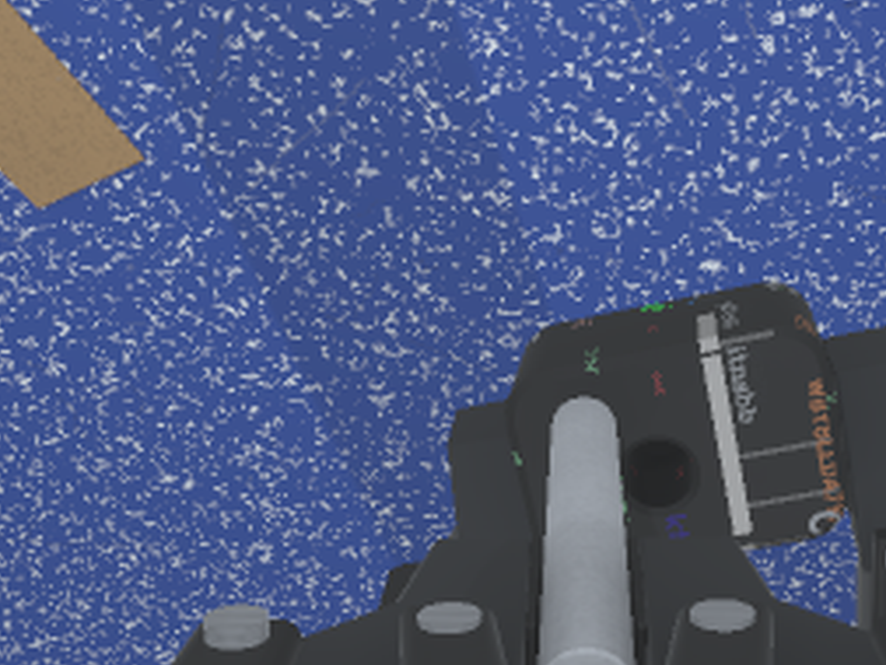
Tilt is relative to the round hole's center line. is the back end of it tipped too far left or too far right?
right
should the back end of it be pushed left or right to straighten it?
left
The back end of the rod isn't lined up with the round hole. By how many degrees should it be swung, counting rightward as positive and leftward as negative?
-3°
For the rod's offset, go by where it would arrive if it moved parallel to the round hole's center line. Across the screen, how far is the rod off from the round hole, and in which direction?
9 mm to the left
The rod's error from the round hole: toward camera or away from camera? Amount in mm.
Toward camera, 5 mm.
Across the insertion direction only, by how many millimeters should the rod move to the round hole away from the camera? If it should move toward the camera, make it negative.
+5 mm
